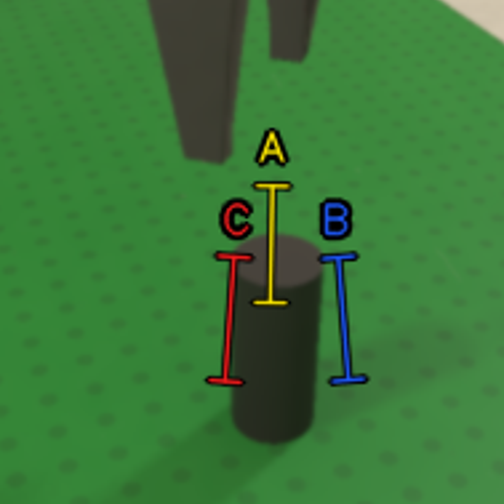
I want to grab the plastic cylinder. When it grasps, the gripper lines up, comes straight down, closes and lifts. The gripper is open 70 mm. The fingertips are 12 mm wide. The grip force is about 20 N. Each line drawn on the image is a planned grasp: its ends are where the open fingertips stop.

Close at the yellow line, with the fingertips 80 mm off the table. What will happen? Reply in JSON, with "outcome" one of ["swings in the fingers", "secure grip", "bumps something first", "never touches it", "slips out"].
{"outcome": "never touches it"}
